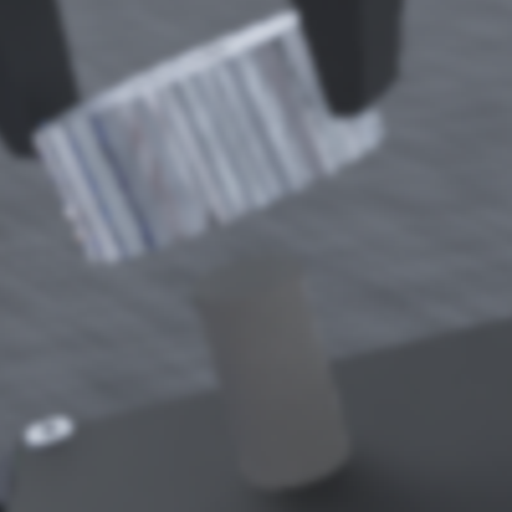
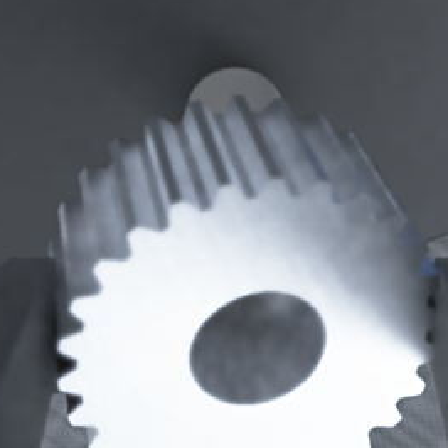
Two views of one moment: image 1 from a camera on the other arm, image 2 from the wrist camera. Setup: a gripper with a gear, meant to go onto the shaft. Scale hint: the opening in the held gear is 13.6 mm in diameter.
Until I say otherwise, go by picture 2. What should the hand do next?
Swing the gear's rear end 12 degrees to the left and 5 degrees nearer to the camera, pivoting on its leading end. Shift the gear 0.8 mm to the right and 1.7 mm nearer to the camera. Then push it straight on.
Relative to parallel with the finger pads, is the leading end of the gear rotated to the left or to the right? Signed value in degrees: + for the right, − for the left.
-12
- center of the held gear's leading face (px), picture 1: (236, 195)
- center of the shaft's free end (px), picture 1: (245, 276)
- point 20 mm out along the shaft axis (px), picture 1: (200, 117)
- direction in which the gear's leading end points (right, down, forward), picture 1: [0.41, 0.88, 0.24]
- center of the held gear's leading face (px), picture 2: (224, 250)
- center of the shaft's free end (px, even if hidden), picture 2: (233, 196)
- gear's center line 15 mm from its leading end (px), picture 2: (255, 340)
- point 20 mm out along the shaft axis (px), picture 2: (231, 290)
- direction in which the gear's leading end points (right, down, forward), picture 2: [-0.21, -0.41, 0.89]
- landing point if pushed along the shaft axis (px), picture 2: (226, 209)
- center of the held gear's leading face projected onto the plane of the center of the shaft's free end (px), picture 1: (257, 270)
